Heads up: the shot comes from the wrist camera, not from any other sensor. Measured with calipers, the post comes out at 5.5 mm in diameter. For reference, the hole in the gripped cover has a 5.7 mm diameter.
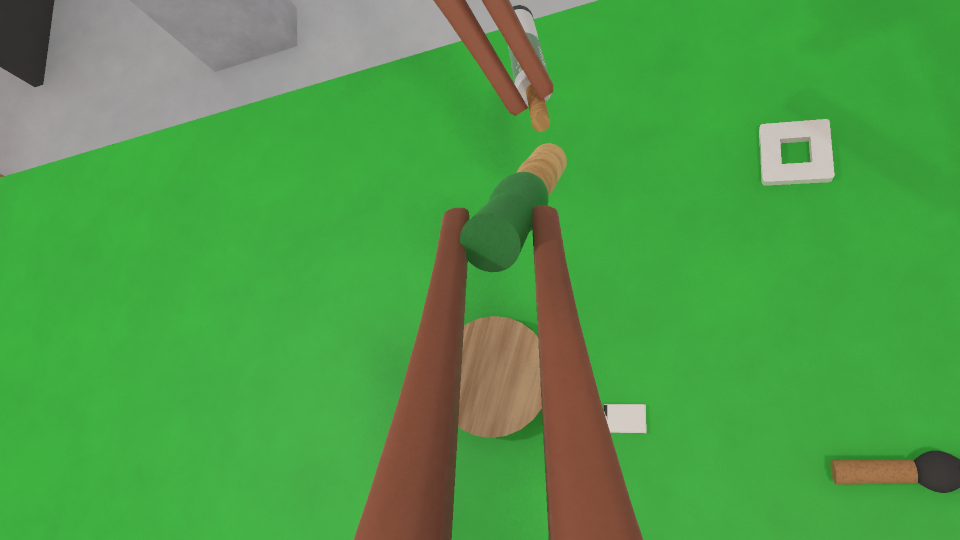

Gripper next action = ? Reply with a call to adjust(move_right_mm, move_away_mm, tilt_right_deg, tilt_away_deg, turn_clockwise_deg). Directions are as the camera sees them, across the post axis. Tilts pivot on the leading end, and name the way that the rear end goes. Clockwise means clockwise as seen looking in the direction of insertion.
adjust(0.0, -0.1, 13, 17, 0)
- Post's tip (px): (541, 123)
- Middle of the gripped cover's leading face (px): (549, 160)
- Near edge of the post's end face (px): (539, 115)
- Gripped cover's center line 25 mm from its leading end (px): (530, 186)
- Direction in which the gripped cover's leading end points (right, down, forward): [0.27, -0.40, 0.88]
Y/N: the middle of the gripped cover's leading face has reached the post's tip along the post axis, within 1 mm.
No
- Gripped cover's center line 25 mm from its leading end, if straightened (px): (559, 210)
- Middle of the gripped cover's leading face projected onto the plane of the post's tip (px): (540, 123)
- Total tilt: 21 degrees
